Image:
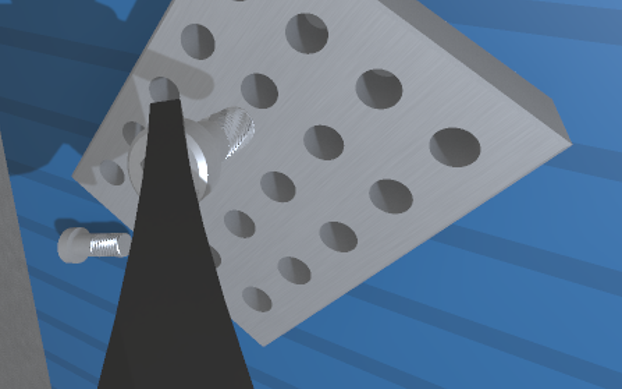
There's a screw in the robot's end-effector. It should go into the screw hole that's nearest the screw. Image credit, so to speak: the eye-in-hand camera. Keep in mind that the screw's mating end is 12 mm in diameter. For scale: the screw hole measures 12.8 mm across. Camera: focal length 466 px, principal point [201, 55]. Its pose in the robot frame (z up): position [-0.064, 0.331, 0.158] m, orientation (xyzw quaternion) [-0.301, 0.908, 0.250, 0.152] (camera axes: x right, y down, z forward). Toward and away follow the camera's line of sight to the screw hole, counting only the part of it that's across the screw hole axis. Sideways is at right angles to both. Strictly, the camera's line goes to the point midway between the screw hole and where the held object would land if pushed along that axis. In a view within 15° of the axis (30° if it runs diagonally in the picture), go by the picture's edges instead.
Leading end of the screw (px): [235, 126]
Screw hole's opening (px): [259, 91]
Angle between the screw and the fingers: 40°
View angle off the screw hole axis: 32°
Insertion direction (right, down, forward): [0.43, -0.36, 0.83]
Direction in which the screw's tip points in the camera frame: [0.41, -0.07, 0.91]

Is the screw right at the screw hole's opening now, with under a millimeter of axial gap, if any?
No
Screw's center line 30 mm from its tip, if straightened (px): [188, 189]
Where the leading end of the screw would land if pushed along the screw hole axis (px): [261, 91]
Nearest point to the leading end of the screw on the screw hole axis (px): [233, 125]

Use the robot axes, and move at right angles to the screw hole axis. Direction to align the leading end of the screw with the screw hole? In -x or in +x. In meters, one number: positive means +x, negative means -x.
0.0006

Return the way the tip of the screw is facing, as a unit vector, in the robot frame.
[-0.16, 0.26, -0.95]

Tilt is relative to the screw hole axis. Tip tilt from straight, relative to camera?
15° away from the camera.

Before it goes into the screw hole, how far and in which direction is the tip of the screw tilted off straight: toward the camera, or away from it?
15° away from the camera

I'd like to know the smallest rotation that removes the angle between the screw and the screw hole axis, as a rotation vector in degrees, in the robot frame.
[-15, -9, 0]

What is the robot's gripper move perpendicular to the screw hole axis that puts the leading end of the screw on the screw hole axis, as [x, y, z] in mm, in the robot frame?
[0.6, 0.4, 0.0]
